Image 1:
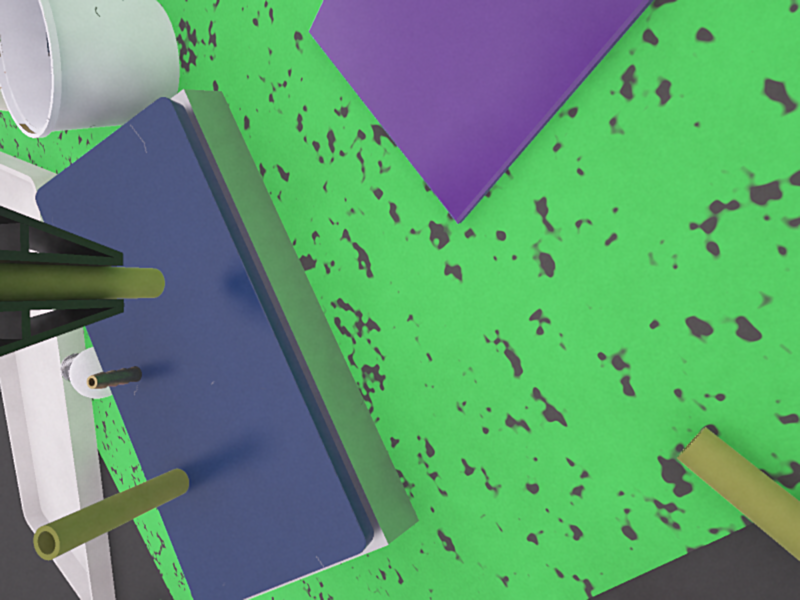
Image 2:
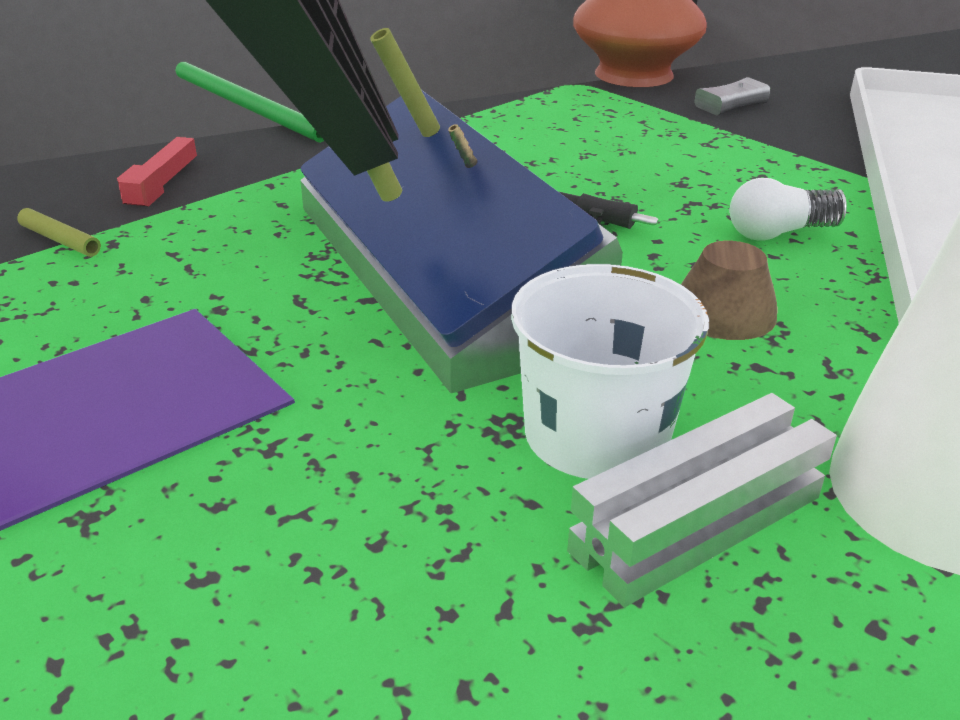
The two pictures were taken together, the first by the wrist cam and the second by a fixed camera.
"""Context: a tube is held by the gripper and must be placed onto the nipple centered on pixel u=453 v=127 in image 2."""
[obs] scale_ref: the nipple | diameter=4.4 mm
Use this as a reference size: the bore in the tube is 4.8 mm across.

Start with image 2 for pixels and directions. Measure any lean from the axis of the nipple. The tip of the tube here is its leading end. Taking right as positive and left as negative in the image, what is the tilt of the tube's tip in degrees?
-4°

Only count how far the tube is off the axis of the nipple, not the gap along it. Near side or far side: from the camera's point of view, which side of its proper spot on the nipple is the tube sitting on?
Near side

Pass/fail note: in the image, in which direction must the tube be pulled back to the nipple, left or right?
Right

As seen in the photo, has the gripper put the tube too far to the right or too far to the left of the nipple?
It has put it too far to the left.
